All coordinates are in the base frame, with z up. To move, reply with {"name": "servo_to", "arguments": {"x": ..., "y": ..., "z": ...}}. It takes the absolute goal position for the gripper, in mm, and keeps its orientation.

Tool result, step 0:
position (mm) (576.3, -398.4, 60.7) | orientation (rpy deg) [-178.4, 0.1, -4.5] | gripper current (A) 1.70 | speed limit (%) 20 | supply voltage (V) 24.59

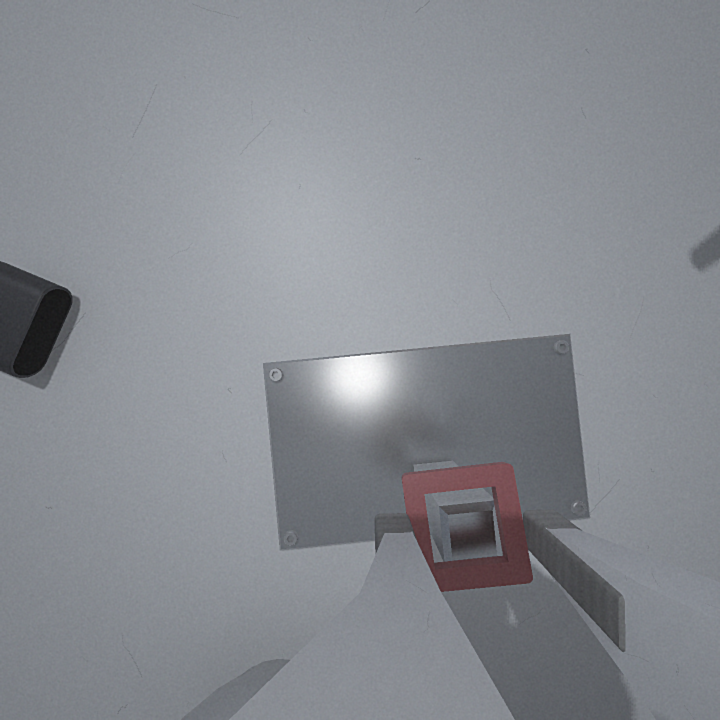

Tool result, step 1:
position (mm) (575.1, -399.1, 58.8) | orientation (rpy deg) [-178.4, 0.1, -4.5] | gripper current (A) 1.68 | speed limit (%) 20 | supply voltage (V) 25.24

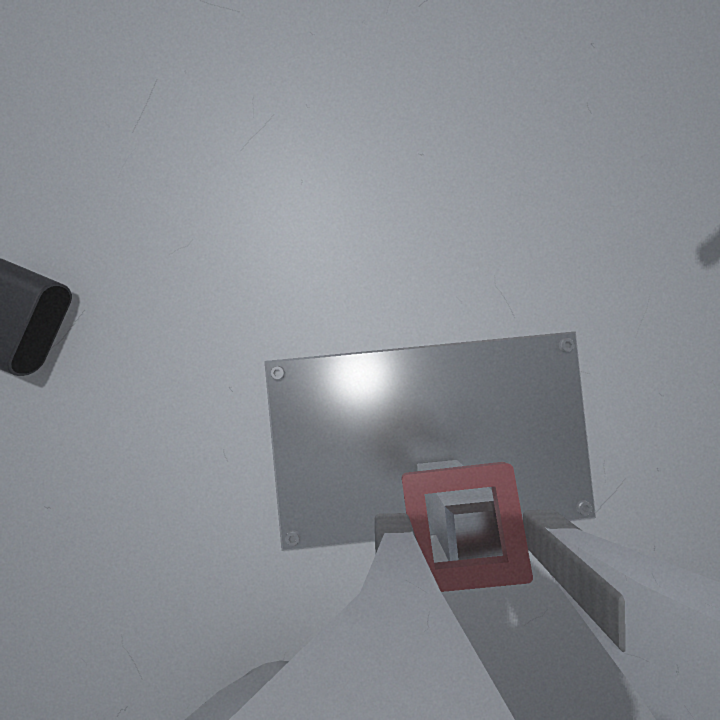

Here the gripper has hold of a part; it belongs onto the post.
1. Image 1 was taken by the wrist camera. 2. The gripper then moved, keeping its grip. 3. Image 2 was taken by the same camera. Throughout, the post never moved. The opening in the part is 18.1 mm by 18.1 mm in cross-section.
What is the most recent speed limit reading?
20%
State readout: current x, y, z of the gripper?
(575.1, -399.1, 58.8)
